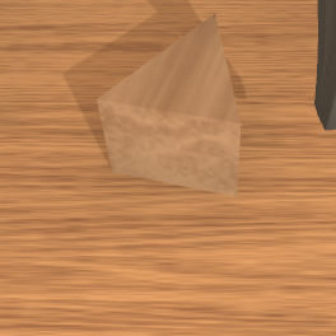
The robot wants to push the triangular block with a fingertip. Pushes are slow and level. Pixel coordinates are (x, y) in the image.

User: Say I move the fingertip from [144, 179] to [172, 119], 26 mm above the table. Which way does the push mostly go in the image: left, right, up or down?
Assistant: up

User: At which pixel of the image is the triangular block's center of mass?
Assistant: [187, 111]

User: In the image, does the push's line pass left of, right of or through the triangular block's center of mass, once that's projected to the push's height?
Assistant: Through it

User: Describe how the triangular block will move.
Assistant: It slides along with almost no turn.
